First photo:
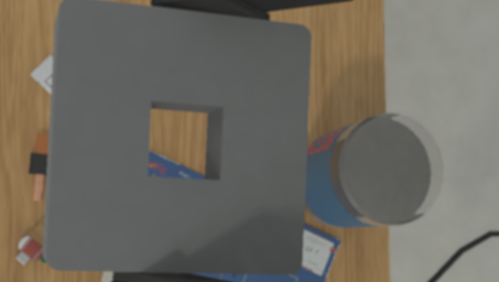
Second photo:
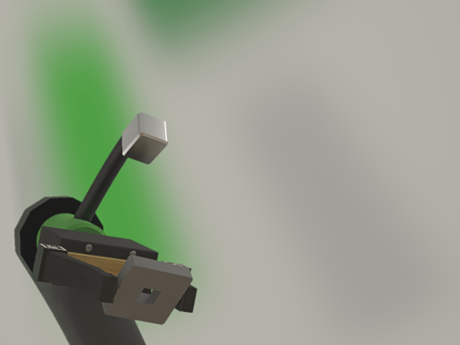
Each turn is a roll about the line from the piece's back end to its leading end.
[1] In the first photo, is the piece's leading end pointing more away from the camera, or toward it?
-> away
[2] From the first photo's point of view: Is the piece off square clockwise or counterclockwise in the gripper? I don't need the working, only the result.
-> counterclockwise
